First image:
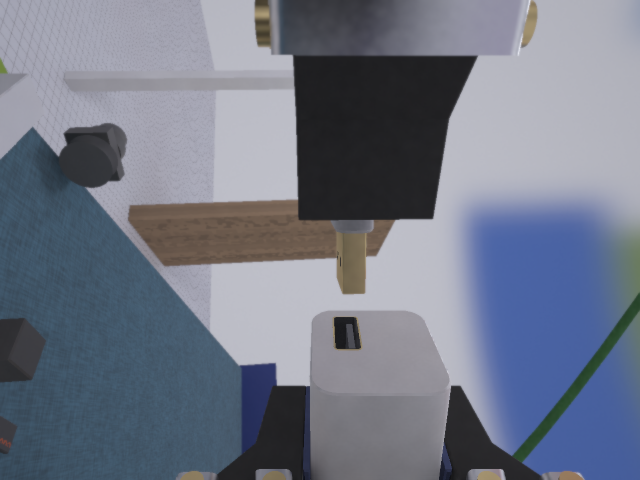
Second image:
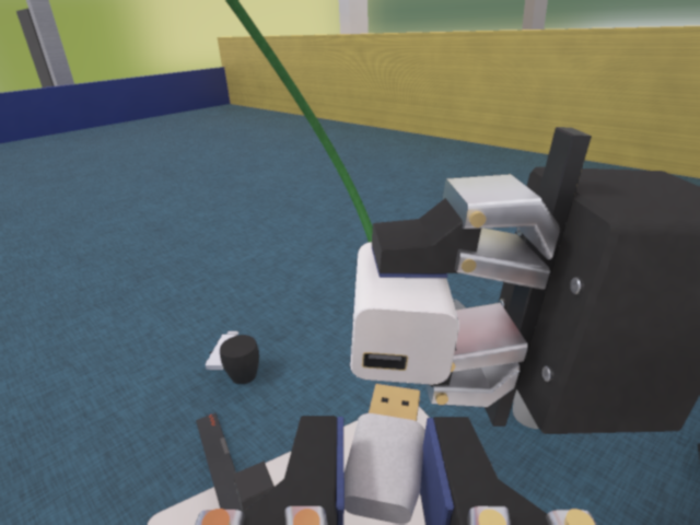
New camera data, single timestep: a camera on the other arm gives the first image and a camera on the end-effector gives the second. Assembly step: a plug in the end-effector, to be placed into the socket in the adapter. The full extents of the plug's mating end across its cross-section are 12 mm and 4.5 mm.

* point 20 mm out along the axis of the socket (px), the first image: (348, 247)
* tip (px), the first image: (350, 285)
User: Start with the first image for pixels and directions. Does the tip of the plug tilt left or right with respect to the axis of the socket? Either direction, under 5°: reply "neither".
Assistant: neither
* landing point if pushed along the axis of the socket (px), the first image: (348, 340)
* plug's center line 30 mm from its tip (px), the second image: (379, 490)
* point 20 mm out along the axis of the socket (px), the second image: (386, 412)
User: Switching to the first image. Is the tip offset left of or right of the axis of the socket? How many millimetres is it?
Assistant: right, 0.5 mm
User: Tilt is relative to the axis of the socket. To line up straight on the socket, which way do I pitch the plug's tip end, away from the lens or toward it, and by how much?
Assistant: Away from the lens, 10°
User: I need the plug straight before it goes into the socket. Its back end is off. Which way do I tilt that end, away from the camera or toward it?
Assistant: Toward the camera.
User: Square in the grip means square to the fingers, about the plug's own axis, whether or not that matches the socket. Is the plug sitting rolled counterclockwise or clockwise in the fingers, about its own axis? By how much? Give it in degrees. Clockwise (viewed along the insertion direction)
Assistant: counterclockwise, 2°
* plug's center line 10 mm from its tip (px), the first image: (350, 236)
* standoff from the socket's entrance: 12.9 mm
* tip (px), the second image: (397, 392)
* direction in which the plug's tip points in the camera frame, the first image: [0.00, 0.98, 0.18]
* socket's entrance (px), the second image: (384, 361)
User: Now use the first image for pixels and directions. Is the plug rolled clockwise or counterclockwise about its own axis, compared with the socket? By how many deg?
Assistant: counterclockwise, 3°
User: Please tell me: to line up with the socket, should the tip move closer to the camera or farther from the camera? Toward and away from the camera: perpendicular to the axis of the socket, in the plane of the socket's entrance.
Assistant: farther
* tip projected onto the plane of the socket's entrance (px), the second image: (395, 361)
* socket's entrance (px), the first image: (346, 332)
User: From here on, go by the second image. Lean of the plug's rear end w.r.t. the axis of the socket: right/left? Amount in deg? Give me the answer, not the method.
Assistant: left, 10°
